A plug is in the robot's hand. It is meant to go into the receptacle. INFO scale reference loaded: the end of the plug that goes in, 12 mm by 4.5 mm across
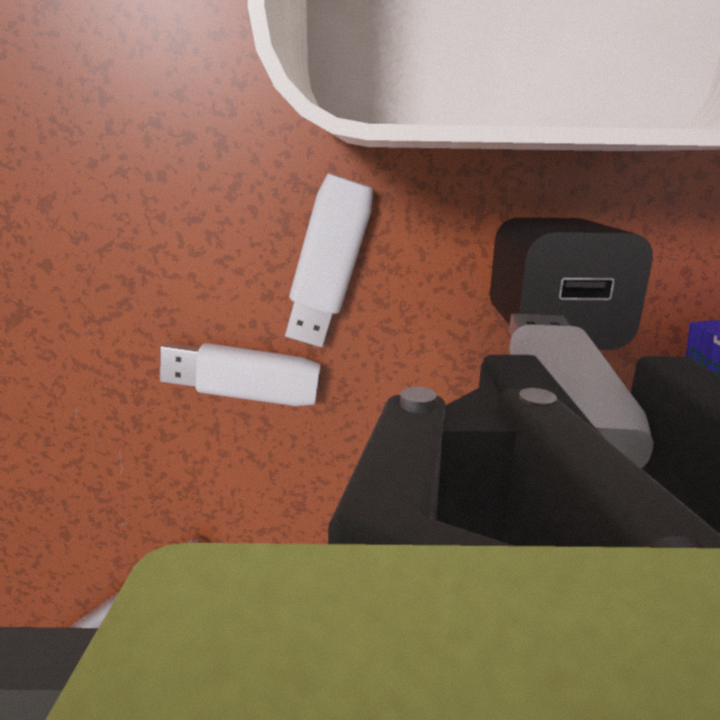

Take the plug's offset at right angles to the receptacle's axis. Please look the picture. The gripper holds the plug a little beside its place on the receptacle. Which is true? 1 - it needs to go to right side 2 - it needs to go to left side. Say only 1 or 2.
1
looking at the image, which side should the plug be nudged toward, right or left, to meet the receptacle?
right
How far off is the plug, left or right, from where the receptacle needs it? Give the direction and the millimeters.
14.5 mm left
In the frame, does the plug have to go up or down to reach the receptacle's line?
It has to go up in the frame.
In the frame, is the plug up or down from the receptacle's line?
It's down from the line in the frame.
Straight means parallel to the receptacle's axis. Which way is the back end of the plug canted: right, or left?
It's canted left.
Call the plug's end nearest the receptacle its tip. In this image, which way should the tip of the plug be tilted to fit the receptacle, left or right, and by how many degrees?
Left, 5 degrees
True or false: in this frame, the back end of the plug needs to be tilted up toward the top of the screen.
True
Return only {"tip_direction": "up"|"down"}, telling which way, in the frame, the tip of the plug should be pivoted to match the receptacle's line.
{"tip_direction": "down"}
